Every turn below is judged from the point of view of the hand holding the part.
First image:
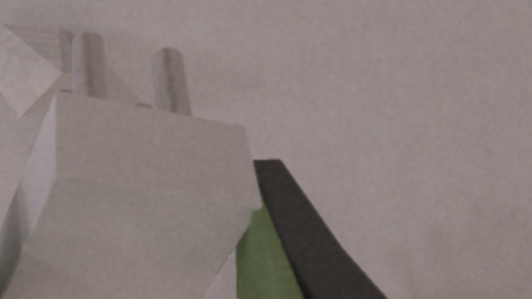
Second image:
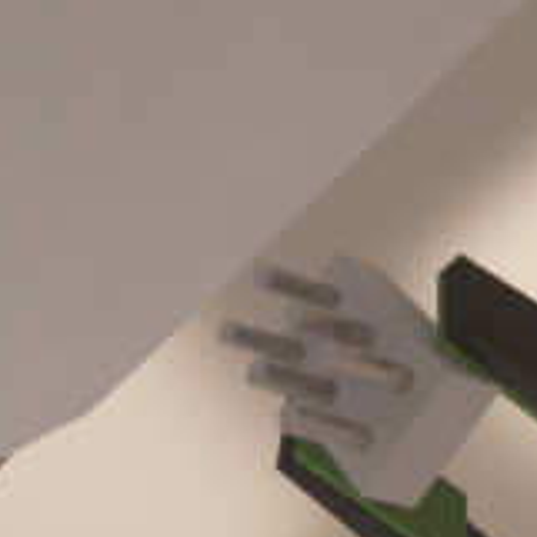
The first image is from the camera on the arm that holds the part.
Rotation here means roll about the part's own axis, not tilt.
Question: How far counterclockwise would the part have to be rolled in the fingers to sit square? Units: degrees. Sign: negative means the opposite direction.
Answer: 19
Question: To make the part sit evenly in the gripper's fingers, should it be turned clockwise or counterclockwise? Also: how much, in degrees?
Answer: counterclockwise, 19 degrees
